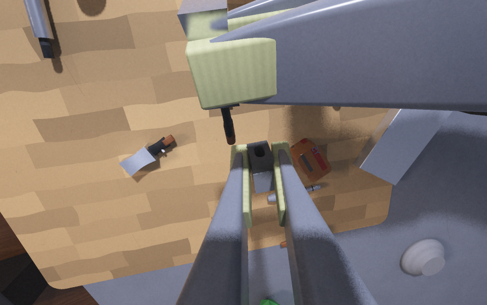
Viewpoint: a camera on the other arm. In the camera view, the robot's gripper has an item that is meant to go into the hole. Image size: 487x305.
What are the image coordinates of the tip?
x=231, y=139
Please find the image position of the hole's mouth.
x=259, y=150
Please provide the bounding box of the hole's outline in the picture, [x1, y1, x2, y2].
[253, 145, 265, 156]
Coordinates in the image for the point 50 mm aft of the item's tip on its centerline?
x=204, y=4
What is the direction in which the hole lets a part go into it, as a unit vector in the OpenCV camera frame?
[0.12, 0.73, 0.67]
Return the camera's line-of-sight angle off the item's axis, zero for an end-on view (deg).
44°
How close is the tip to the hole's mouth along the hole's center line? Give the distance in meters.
0.010 m
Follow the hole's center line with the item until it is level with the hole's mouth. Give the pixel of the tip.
x=234, y=155
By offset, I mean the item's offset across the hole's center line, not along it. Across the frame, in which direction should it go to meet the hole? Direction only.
right
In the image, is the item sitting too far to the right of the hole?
No
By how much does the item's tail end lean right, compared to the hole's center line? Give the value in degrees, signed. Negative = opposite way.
1
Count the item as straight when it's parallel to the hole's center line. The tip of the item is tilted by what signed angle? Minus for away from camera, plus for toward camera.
-8°
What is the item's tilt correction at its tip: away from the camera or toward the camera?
The tip needs 8° toward the camera.
